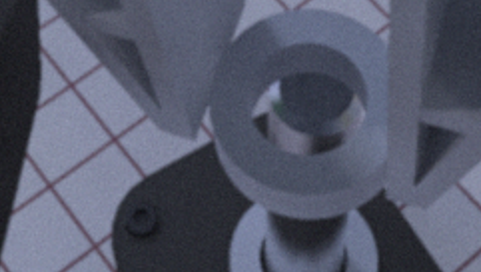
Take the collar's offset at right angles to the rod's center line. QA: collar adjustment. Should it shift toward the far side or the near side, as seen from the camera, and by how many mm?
Far side, 5 mm

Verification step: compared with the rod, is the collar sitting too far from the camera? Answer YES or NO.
NO

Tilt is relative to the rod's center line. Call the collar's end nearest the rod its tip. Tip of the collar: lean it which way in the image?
Left

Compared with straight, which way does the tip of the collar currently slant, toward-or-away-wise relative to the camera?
Away from the camera
